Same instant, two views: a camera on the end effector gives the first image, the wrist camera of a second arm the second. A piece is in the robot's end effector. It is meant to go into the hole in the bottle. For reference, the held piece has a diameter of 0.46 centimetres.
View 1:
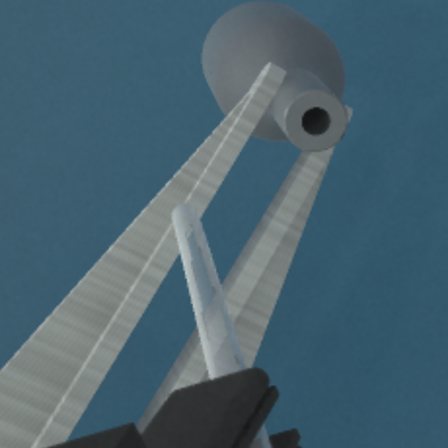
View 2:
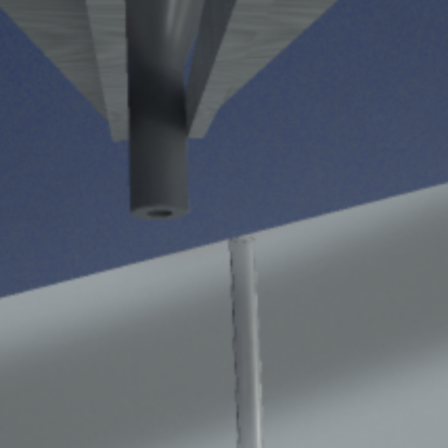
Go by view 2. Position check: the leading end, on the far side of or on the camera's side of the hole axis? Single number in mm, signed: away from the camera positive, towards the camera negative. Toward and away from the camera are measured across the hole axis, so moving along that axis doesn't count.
-24.8
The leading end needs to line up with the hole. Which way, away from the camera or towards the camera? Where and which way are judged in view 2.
away
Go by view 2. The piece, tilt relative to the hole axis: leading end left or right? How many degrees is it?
0 degrees
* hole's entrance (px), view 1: [316, 121]
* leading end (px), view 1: [185, 215]
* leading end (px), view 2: [241, 240]
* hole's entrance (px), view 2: [159, 213]
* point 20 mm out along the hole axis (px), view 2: [162, 306]
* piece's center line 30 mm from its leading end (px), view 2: [249, 408]
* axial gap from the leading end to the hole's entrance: 11.8 mm
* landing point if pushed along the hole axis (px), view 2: [238, 178]
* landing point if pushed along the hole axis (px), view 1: [181, 200]
